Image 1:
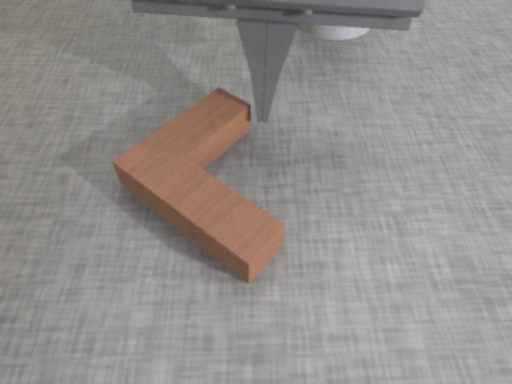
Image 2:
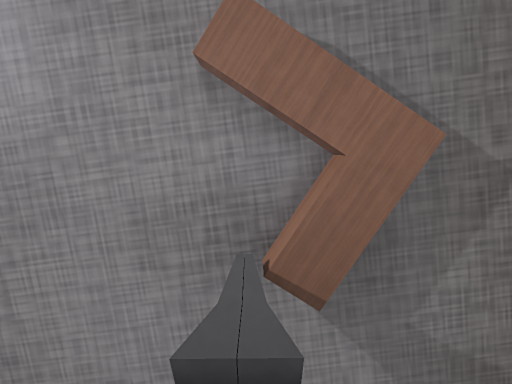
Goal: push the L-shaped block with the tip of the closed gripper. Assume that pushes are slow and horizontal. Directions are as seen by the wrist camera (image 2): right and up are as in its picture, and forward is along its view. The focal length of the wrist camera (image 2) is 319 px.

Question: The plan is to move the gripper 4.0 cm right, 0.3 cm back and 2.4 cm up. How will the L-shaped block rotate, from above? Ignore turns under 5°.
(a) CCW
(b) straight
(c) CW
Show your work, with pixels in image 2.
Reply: The push goes from [245, 261] to [356, 196].
In image 2, it goes mostly right.
The center of mass is at [320, 149].
The push's line passes below the center of mass.
Pushing right, below the center of mass, turns it counterclockwise.
Answer: a

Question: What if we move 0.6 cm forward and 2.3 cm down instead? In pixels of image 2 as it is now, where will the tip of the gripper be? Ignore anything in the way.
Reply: [245, 317]
